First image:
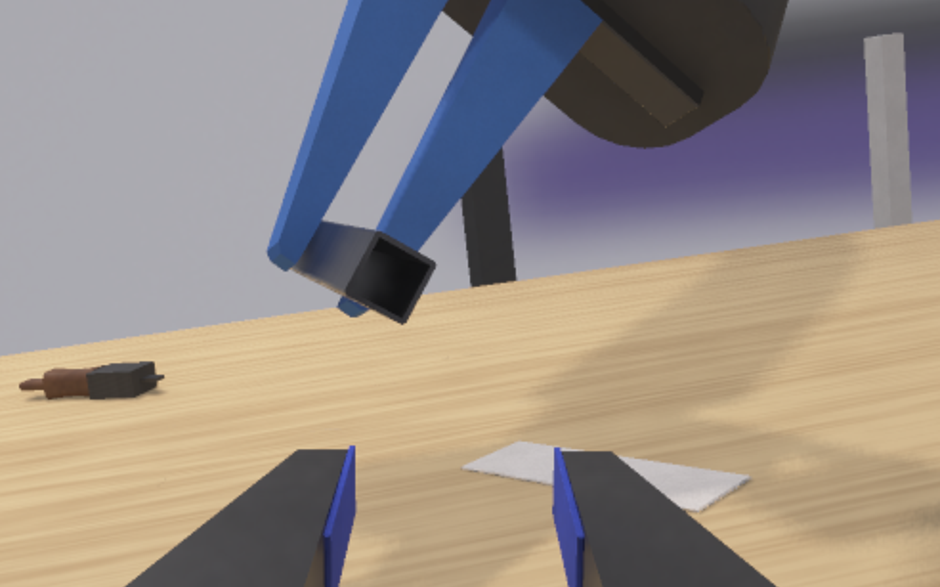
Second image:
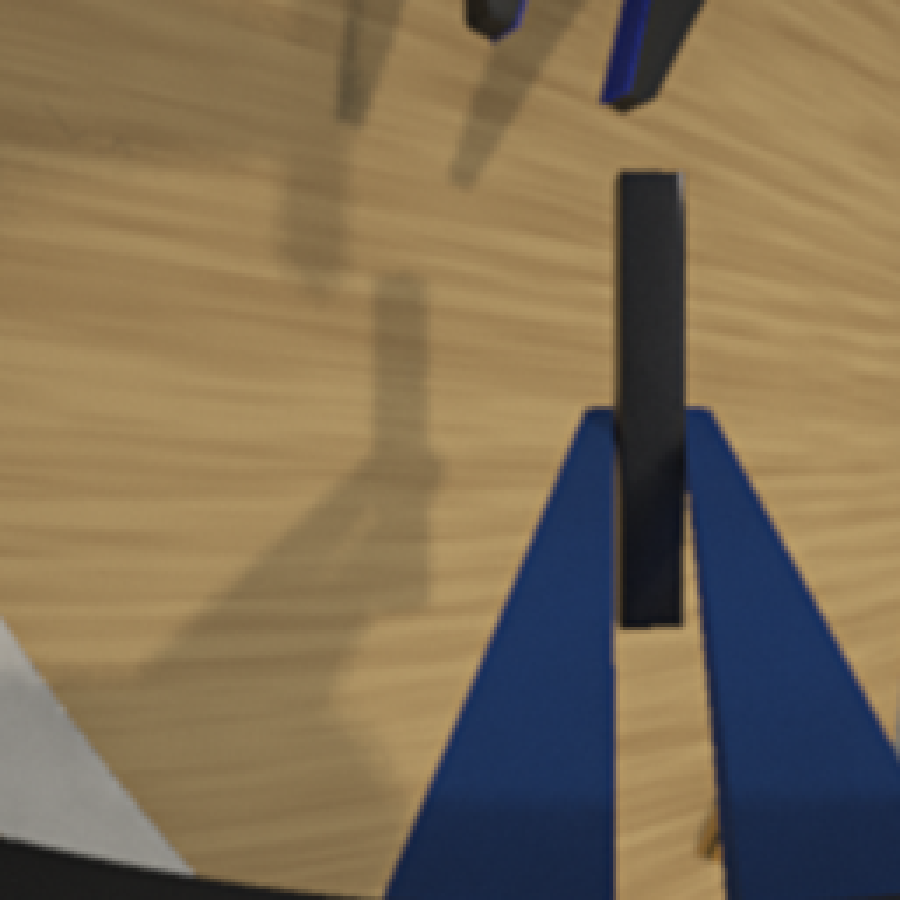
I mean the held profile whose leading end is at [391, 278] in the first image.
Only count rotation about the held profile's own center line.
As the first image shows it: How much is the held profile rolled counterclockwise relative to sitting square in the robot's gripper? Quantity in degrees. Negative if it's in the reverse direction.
7
